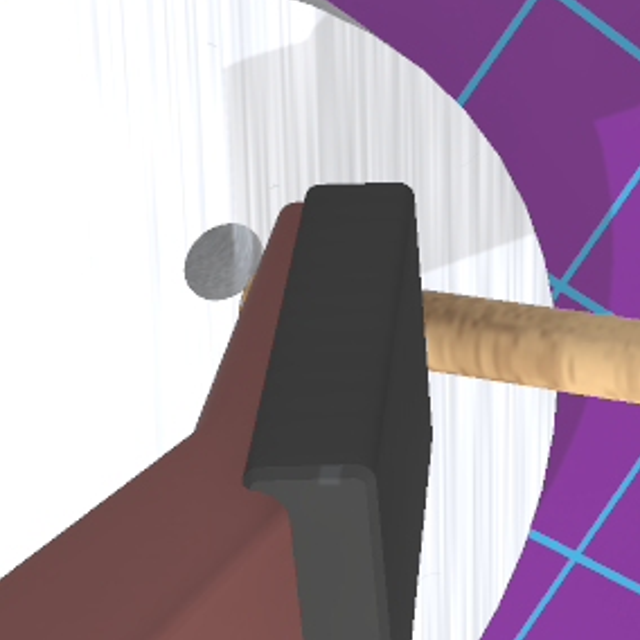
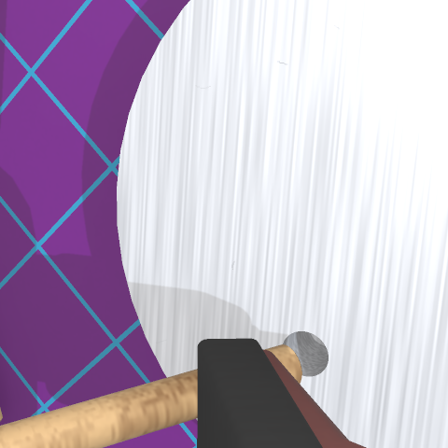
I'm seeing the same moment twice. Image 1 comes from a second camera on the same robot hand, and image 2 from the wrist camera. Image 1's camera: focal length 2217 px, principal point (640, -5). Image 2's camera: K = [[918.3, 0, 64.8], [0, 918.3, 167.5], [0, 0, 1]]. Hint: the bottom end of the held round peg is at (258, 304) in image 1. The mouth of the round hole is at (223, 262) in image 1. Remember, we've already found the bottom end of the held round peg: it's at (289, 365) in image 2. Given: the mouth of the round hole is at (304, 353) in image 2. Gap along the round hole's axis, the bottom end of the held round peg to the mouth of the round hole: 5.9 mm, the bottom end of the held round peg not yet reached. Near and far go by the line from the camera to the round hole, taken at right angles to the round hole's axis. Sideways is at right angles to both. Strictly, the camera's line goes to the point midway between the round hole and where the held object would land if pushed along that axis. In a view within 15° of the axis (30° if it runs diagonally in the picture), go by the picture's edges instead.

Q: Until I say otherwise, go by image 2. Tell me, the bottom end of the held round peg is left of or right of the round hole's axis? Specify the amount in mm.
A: 0.0 mm

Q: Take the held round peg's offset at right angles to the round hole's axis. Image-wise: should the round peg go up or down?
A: Down

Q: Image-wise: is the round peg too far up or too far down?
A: Too far up

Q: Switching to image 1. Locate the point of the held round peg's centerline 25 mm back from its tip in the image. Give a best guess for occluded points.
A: (582, 352)

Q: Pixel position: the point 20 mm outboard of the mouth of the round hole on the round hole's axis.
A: (344, 387)

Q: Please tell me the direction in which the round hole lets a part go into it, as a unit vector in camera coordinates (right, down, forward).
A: [-0.54, -0.31, 0.78]

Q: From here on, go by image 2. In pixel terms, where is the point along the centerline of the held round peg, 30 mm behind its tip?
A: (65, 432)

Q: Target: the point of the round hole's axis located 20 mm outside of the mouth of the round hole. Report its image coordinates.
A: (248, 417)

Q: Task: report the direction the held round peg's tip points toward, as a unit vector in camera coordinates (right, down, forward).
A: [0.91, -0.16, 0.38]

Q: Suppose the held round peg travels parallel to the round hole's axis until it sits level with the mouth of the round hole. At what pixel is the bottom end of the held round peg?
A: (304, 348)

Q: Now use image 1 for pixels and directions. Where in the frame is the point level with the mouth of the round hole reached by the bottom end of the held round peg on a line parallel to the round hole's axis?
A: (225, 270)
